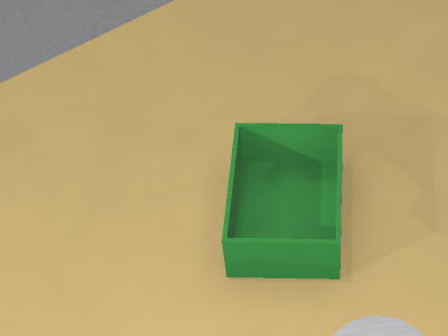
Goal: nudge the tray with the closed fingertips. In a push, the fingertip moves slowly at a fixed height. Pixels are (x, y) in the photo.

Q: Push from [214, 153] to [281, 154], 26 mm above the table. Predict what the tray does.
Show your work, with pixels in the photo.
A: In the photo, it goes mostly right.
The center of mass is at [286, 203]. Projected to the push's height, it's at [286, 197].
The push's line passes above the center of mass.
Pushing right, above the center of mass, turns it clockwise.
Answer: It slides, and turns clockwise by about 30° (seen from above).
